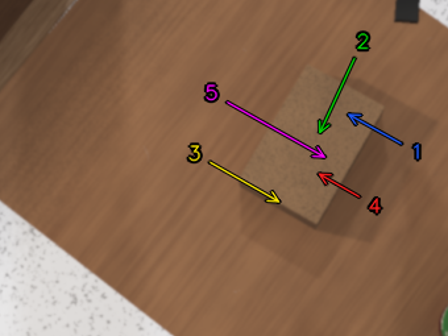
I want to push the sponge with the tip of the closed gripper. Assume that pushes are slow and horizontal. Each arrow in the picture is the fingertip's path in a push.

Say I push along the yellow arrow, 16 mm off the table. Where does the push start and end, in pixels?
From (209, 162) to (278, 201)

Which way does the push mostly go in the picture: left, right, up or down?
right

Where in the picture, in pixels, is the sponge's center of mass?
(311, 146)

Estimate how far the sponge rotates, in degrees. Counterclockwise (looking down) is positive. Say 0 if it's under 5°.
27
